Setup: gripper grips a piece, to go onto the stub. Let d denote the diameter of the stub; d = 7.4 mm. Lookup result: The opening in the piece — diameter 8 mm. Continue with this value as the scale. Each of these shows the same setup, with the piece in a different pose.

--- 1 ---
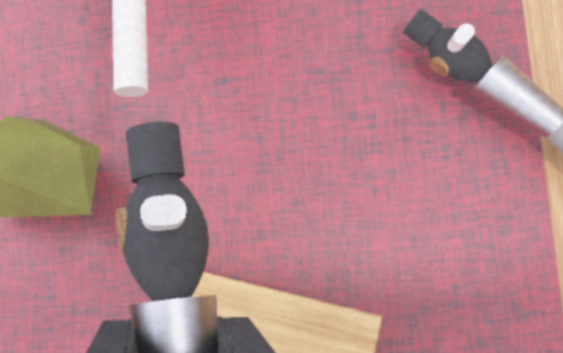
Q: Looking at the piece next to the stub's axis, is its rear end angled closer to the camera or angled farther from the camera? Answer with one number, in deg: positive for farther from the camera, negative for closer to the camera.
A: 0.6

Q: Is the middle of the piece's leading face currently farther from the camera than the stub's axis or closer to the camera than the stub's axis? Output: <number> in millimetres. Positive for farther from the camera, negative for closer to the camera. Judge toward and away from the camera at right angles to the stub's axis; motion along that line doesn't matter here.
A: -2.1

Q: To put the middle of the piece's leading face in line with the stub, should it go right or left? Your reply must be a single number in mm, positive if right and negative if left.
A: -4.4

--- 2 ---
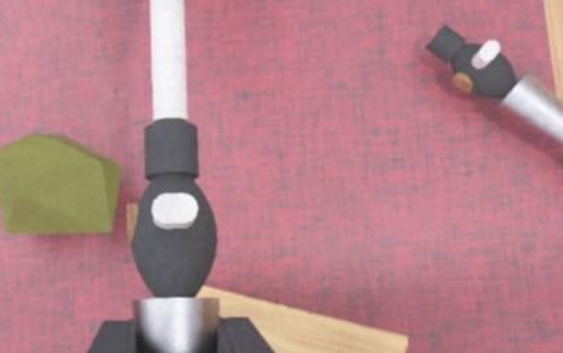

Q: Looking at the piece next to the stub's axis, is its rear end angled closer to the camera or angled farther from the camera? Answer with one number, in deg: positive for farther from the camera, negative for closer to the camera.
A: 0.0

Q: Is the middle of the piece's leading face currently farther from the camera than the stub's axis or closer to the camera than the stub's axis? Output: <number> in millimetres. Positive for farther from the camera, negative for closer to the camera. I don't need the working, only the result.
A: 0.0

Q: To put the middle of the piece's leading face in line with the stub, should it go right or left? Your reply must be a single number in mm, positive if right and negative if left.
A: 0.0

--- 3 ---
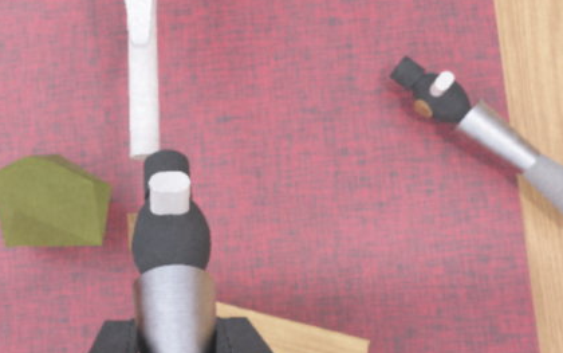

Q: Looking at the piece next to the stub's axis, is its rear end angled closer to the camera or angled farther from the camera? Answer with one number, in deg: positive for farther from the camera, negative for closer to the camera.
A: -29.8

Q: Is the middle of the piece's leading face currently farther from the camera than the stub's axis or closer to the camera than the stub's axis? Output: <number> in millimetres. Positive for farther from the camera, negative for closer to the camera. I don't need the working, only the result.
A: -3.0

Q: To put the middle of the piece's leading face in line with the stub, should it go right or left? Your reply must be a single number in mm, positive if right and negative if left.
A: -5.2

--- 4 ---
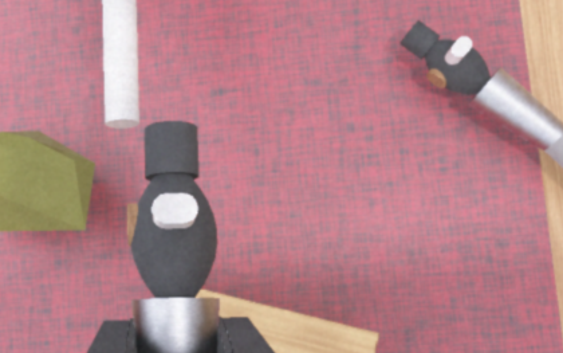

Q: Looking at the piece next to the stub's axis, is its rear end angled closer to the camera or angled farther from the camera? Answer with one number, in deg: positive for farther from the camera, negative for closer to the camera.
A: -0.7

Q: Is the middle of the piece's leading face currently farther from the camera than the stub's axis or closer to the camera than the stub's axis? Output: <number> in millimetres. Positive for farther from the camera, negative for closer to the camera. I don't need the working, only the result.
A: -0.5

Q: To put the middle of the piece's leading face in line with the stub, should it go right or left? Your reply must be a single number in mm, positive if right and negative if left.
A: -10.5

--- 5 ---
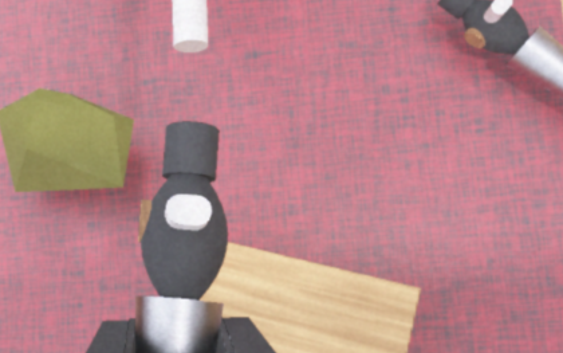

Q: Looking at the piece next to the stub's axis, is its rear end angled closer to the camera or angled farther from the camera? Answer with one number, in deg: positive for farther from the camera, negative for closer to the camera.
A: -0.5

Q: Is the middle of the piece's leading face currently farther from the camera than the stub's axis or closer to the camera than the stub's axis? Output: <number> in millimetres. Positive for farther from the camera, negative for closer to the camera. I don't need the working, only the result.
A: 2.0

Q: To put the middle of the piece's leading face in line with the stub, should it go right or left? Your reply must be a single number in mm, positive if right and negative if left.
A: 0.2

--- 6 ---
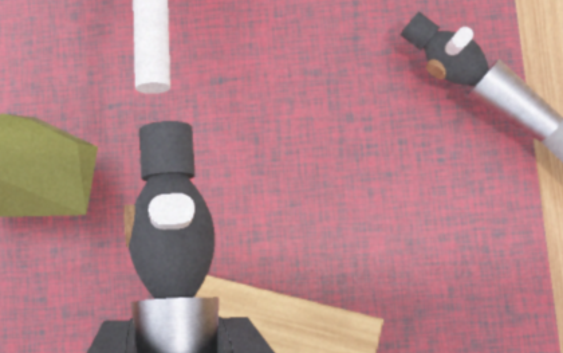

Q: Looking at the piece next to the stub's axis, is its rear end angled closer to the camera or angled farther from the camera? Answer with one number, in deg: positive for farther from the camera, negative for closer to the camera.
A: 0.2

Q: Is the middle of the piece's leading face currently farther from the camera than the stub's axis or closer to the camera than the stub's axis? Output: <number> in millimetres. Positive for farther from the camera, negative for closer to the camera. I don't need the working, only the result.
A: 3.5

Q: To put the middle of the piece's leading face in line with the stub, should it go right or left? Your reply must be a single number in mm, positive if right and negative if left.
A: -2.5
